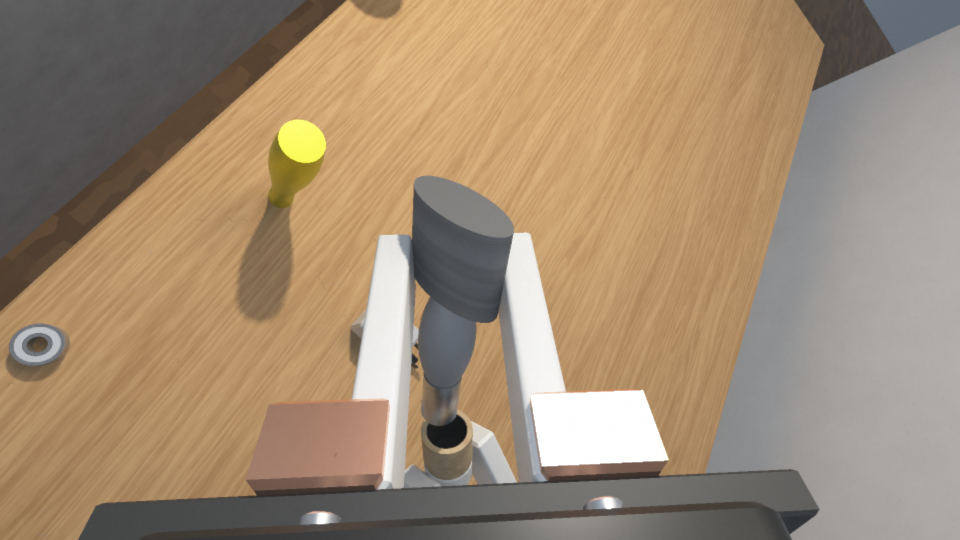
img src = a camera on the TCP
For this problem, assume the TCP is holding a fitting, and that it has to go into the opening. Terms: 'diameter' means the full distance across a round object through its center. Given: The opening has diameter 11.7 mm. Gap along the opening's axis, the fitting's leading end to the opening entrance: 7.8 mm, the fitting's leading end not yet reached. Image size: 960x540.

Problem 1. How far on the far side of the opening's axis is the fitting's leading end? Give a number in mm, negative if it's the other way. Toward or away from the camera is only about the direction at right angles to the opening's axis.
1.2

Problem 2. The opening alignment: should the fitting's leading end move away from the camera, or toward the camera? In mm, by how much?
1.2 mm toward

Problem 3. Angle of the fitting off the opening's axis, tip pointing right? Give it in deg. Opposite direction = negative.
-6

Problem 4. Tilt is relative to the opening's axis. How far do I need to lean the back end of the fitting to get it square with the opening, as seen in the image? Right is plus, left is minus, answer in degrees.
-6°

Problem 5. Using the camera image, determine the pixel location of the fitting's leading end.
(439, 411)

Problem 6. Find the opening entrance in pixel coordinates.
(446, 429)

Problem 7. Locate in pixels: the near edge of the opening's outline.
(447, 448)

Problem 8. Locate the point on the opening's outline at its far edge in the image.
(446, 412)

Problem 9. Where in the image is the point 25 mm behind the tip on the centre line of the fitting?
(445, 351)

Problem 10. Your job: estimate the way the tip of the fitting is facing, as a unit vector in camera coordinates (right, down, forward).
[-0.12, 0.79, 0.60]

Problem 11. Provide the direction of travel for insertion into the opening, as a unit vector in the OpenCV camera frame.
[-0.02, 0.79, 0.62]

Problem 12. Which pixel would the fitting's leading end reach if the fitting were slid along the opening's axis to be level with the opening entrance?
(439, 426)

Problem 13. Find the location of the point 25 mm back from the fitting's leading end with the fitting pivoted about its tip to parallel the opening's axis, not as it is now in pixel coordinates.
(435, 351)
